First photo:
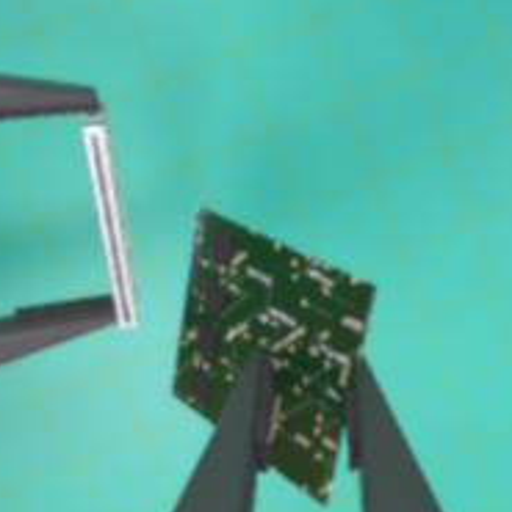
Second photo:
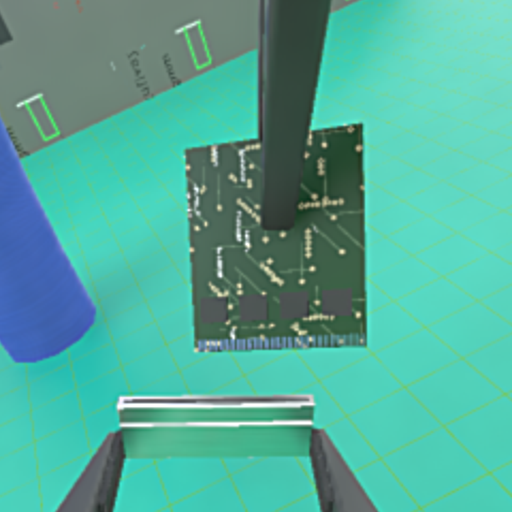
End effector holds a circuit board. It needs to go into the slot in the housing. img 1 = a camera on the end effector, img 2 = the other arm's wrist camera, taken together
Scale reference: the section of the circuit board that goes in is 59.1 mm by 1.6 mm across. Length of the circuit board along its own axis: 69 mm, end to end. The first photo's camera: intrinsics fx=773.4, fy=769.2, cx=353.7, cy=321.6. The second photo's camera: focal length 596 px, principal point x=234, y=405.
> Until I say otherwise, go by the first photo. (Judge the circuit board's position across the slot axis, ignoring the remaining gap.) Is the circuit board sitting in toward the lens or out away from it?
out

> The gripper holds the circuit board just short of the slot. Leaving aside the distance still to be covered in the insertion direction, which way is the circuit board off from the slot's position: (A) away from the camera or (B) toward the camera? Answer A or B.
A

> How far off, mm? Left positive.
-20.9 mm

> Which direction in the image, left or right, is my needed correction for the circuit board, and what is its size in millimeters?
Left, 20.9 mm

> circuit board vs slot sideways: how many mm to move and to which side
20.9 mm, left

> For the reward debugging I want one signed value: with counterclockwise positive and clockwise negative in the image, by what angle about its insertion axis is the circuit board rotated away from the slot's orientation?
-17.6°

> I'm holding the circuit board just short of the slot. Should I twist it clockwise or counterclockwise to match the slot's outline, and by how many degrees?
Counterclockwise, 17.6 degrees.

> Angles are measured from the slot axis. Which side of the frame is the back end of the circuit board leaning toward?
Right

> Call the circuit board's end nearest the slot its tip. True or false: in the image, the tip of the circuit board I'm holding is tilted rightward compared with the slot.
False

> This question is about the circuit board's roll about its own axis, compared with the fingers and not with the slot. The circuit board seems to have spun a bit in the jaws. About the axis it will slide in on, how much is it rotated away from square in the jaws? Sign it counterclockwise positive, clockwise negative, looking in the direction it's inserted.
-16.4°

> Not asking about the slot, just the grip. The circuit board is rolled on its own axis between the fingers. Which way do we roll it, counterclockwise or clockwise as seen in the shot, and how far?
Counterclockwise, 16.4°

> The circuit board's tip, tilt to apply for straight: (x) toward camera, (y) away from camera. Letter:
x

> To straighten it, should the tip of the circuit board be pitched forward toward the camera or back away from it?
The tip should be pitched forward toward the camera.
